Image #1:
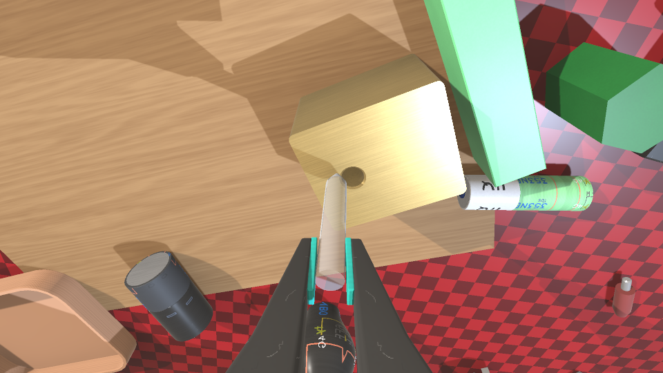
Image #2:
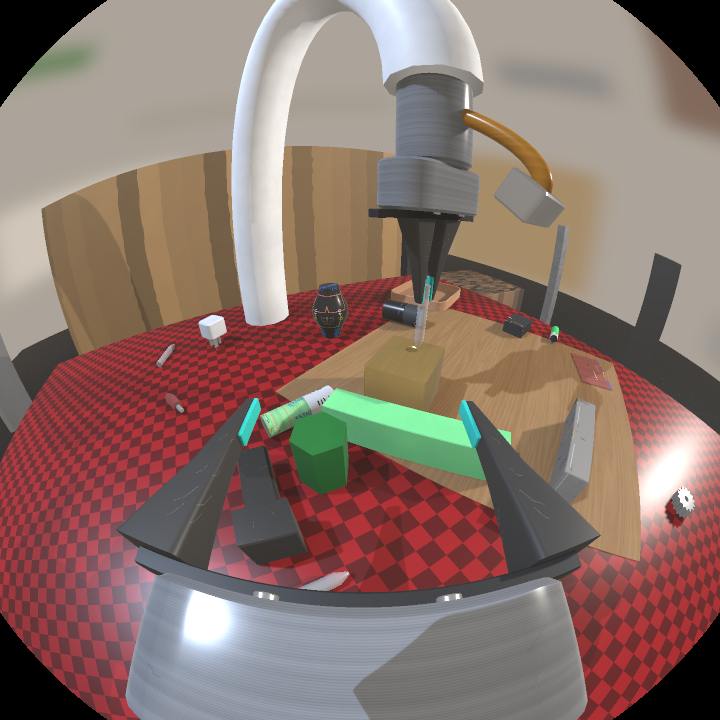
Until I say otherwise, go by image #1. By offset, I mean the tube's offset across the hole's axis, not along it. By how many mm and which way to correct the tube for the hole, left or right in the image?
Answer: 7.0 mm right
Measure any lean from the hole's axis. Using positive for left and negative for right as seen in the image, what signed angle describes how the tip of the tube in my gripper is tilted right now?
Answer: -2°
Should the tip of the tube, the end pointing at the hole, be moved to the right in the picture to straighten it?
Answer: No
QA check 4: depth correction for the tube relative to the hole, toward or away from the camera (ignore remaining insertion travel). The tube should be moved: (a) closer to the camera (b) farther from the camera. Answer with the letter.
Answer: b
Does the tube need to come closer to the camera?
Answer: No.
